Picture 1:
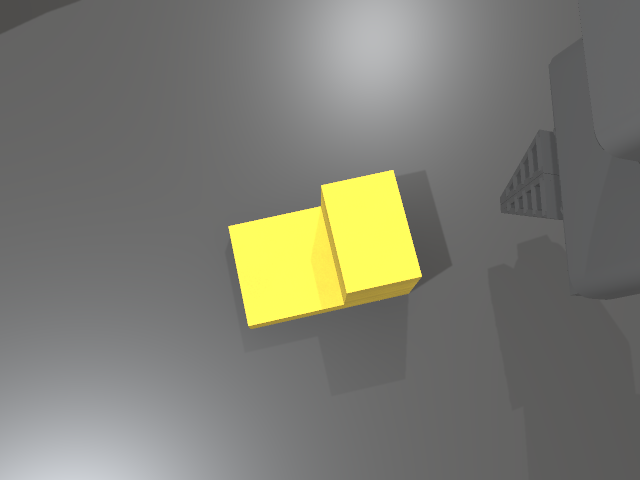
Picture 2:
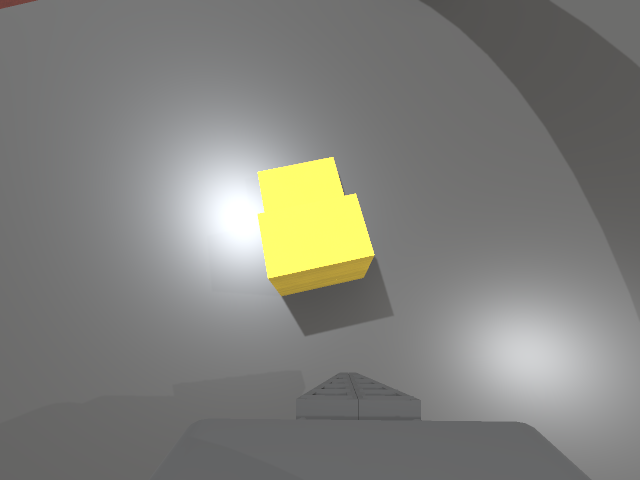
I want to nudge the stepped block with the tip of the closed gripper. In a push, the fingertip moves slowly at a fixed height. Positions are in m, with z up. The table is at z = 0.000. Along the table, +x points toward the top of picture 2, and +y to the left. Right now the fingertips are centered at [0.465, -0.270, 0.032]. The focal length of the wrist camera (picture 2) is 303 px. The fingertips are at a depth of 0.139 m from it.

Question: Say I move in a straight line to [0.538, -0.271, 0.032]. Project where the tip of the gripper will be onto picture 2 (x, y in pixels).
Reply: [346, 235]

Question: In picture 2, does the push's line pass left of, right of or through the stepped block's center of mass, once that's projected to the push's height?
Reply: Right of it

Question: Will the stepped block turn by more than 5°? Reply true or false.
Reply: true
